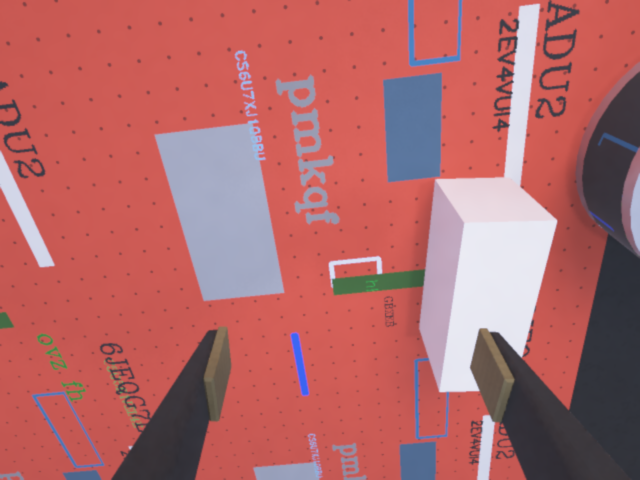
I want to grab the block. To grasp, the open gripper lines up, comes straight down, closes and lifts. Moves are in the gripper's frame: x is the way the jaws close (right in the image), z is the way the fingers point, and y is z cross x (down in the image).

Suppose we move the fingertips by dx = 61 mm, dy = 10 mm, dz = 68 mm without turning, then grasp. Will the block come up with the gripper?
Yes.

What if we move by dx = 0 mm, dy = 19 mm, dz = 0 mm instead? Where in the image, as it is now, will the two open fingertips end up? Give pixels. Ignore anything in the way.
[235, 401] and [460, 402]

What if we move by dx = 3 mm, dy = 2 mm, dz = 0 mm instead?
[244, 353] and [485, 354]

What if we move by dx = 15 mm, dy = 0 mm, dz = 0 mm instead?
[293, 346] and [535, 347]

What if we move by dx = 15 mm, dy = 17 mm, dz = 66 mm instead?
[300, 264] and [451, 265]
